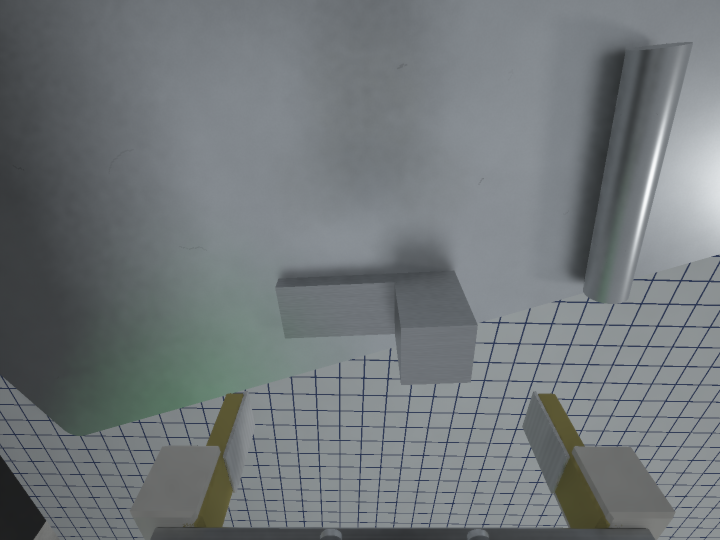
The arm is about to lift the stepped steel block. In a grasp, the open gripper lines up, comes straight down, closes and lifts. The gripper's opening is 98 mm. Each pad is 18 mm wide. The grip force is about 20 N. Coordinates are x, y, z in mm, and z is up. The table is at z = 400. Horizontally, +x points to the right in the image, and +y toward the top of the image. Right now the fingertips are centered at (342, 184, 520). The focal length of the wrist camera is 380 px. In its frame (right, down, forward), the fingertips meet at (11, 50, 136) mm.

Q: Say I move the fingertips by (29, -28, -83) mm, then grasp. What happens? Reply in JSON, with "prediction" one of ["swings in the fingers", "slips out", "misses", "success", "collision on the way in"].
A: {"prediction": "success"}
